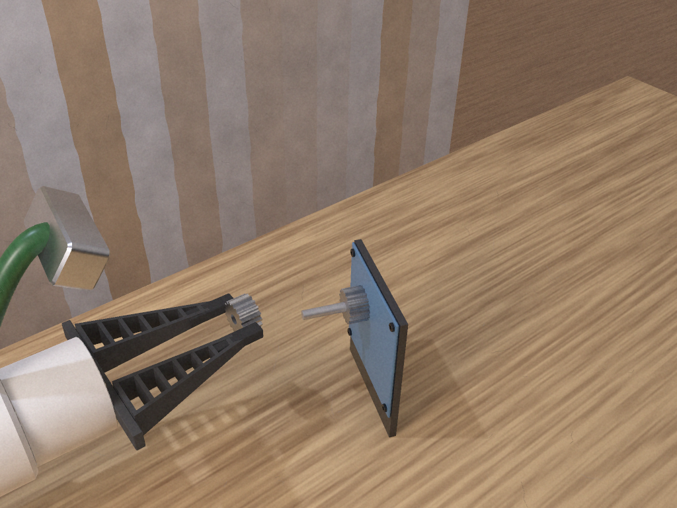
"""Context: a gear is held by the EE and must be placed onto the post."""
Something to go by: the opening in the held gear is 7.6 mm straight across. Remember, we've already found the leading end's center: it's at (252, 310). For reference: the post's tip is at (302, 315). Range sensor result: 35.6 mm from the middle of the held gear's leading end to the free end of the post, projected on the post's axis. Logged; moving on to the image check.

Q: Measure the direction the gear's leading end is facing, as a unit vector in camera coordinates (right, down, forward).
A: [0.80, -0.35, 0.48]
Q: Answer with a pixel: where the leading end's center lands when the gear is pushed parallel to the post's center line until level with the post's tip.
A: (302, 301)
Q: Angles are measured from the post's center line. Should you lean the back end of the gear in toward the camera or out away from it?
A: away
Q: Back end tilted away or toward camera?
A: toward
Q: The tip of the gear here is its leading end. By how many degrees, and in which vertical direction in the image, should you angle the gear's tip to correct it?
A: 12.5° down
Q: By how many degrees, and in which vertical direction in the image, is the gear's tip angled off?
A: 12.5° up
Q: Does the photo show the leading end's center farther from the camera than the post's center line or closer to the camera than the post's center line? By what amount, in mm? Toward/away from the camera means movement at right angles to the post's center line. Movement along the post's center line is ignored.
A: Hard to tell from this view: probably between 18.0 mm closer and 2.0 mm closer. A closer look or another angle would help.
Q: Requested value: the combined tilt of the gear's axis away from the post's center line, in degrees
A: 18.7 deg
